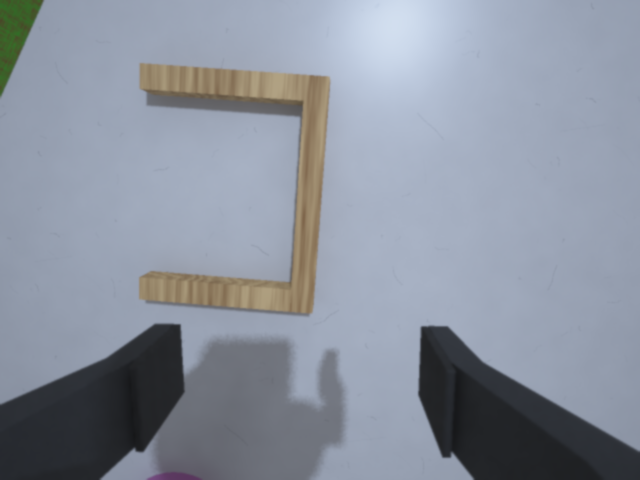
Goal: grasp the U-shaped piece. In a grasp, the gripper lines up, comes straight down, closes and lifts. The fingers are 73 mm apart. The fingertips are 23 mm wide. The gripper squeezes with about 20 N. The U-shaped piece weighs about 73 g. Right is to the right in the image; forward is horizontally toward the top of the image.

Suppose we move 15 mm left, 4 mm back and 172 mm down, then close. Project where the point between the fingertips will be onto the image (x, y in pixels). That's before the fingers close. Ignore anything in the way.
[297, 259]

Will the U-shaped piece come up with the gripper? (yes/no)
yes
